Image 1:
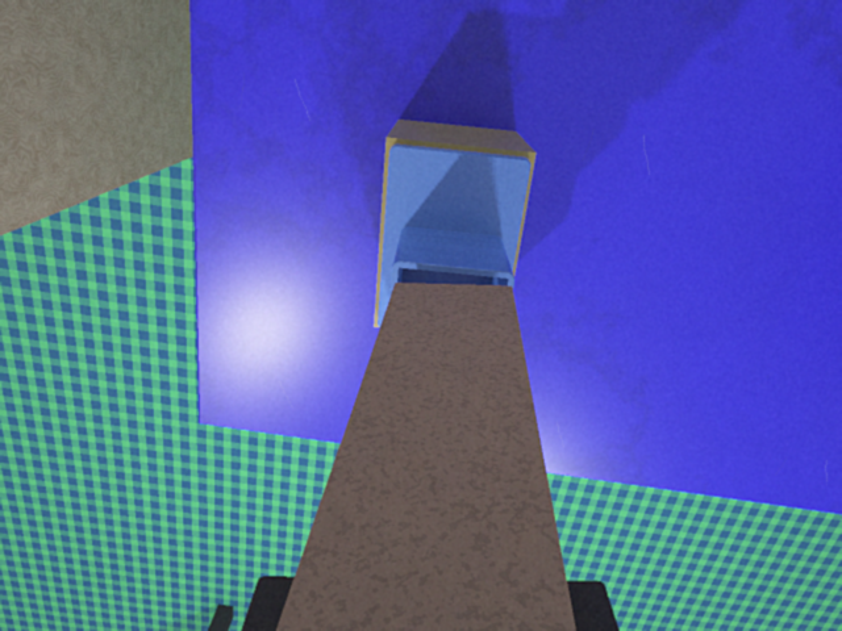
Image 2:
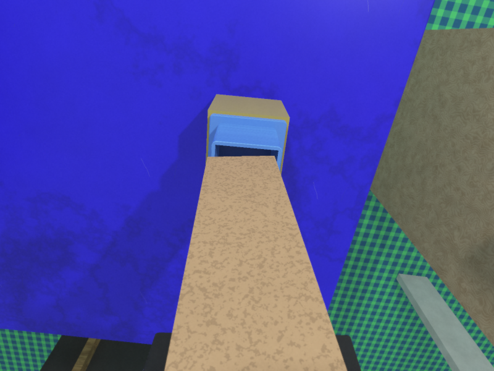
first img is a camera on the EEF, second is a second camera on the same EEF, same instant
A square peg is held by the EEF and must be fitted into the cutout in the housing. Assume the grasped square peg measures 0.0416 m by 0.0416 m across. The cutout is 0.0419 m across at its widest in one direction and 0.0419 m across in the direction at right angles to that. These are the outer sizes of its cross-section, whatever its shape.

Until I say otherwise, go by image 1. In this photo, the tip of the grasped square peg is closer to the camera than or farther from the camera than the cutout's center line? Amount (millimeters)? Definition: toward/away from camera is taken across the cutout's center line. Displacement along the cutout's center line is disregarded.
Closer, 0.8 mm

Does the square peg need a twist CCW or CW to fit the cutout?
It needs a 6° twist CW.

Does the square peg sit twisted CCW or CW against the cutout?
It sits twisted 6° CCW.

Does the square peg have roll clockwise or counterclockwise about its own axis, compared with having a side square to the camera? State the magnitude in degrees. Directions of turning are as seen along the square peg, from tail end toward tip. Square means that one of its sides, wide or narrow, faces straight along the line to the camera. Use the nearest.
Counterclockwise, 2 deg

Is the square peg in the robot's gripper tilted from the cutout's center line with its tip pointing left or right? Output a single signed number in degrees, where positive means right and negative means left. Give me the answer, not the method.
3
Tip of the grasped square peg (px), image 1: (452, 336)
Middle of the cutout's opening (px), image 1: (447, 322)
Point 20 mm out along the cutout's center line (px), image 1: (447, 346)
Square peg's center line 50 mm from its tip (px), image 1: (446, 413)
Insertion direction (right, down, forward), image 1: [0.04, -0.42, 0.91]
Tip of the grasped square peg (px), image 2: (241, 186)
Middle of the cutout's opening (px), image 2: (244, 176)
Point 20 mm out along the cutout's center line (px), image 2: (243, 189)
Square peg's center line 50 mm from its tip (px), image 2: (243, 229)
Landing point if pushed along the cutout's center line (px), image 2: (241, 177)
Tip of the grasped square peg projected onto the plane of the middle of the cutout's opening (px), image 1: (451, 320)

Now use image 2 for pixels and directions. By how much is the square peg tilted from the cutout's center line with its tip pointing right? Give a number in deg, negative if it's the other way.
-3

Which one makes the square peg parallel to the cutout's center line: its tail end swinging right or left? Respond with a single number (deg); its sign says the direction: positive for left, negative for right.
3
